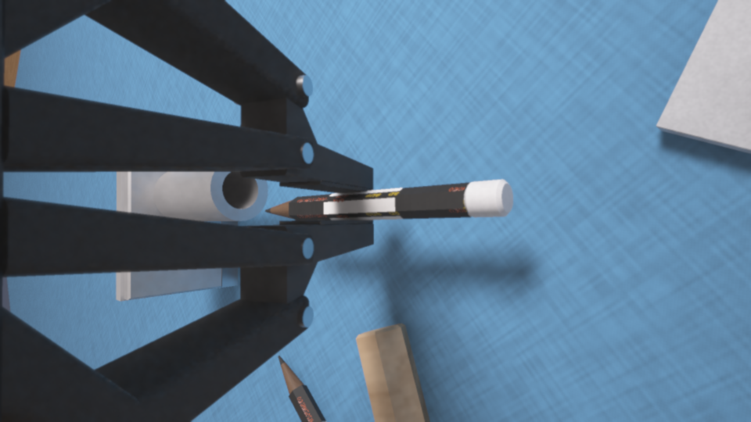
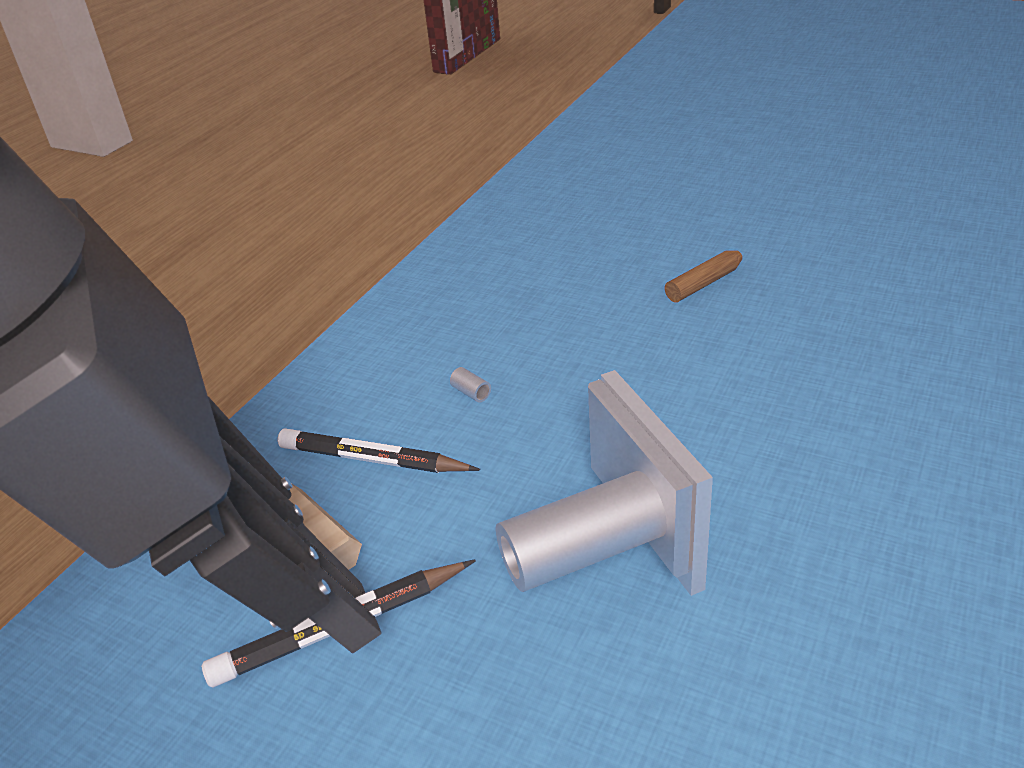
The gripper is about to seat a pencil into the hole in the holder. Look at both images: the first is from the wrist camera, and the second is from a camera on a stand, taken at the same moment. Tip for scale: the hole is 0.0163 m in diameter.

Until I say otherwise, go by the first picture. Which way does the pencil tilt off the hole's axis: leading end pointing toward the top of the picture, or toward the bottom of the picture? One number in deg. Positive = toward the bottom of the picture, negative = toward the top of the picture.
1
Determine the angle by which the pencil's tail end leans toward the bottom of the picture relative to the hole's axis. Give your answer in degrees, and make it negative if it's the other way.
-1
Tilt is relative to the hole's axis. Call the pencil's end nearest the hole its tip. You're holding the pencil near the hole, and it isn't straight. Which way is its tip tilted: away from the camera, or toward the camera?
toward
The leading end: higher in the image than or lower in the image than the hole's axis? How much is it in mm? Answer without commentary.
lower, 9.4 mm
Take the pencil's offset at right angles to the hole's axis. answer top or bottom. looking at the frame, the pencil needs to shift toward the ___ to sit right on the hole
top
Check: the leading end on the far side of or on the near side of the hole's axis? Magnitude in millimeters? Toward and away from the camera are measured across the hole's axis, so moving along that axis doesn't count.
far side, 4.3 mm
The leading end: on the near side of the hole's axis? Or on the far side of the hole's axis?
far side
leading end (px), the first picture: x=265, y=210
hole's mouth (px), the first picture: x=240, y=189
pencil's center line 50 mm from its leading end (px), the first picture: x=357, y=205
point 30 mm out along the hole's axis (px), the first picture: x=284, y=185
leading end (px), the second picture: x=475, y=560
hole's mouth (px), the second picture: x=510, y=557
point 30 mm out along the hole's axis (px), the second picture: x=431, y=587
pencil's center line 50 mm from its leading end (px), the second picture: x=346, y=615
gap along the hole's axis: 10.4 mm
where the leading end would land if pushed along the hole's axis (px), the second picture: x=501, y=550
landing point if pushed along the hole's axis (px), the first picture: x=251, y=211
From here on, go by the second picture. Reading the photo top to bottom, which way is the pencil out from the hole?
Toward the top
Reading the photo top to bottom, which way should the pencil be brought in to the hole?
Toward the bottom
